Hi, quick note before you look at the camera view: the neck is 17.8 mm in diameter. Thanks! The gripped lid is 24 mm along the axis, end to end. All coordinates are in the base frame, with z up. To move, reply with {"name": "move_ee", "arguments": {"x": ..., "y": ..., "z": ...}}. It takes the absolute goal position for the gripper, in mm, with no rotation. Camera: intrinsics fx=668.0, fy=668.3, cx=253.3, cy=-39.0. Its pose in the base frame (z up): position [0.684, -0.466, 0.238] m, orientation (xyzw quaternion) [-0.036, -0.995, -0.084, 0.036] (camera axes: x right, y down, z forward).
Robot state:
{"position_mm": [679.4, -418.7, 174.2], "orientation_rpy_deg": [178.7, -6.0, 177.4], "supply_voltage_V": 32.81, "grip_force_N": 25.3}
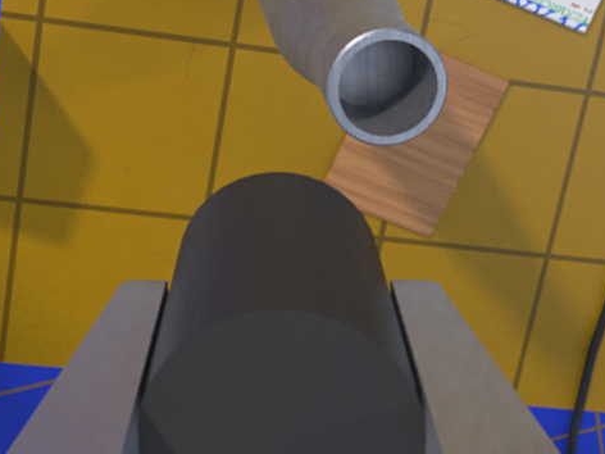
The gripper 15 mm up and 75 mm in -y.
{"name": "move_ee", "arguments": {"x": 679.4, "y": -493.7, "z": 189.2}}
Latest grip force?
25.3 N
